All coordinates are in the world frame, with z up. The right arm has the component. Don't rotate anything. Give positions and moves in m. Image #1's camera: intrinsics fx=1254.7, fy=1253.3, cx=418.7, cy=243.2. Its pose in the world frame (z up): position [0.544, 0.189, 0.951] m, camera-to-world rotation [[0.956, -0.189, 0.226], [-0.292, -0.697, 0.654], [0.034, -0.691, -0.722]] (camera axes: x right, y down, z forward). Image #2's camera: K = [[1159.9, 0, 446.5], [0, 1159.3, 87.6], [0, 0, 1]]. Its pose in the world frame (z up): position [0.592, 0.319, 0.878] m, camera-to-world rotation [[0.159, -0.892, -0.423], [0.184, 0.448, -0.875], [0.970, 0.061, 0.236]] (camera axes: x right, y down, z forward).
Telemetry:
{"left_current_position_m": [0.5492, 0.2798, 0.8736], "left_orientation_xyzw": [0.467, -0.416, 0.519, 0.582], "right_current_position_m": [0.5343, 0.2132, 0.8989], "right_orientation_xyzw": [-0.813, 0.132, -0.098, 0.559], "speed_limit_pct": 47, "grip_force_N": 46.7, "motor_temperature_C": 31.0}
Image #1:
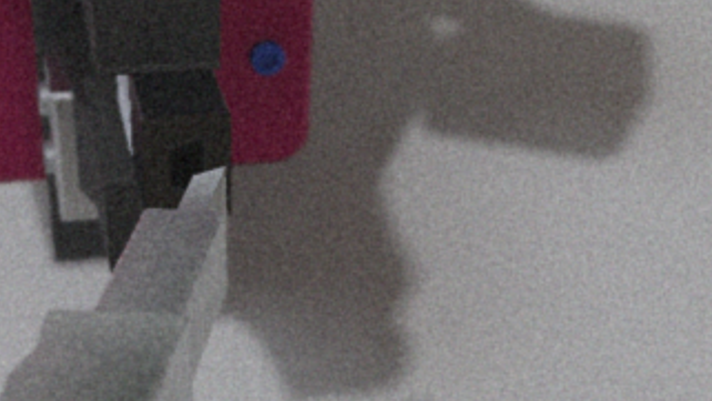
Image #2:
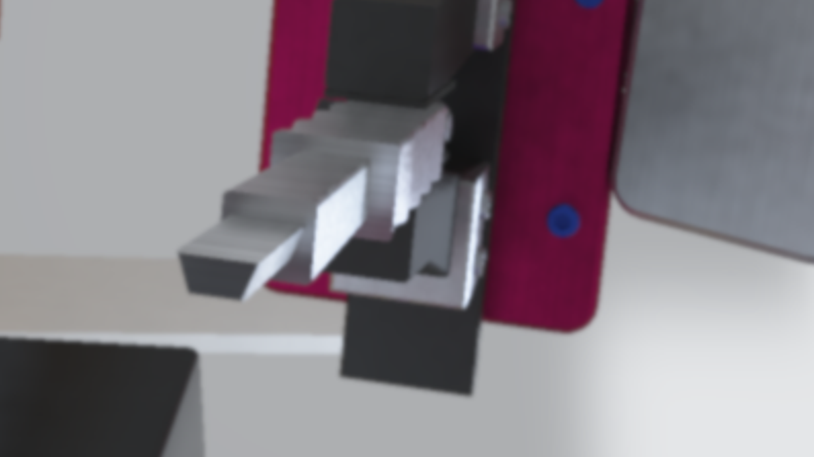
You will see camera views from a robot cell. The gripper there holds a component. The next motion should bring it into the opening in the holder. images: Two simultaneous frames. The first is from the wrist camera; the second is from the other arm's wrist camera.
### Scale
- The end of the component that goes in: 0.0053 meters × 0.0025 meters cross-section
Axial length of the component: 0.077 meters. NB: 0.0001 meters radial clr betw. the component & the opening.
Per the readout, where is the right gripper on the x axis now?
0.5343

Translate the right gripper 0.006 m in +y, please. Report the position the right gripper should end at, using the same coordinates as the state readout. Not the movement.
[0.5343, 0.2192, 0.8989]

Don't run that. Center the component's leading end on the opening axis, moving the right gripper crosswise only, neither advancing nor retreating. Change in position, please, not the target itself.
[-0.0007, -0.0008, -0.0036]
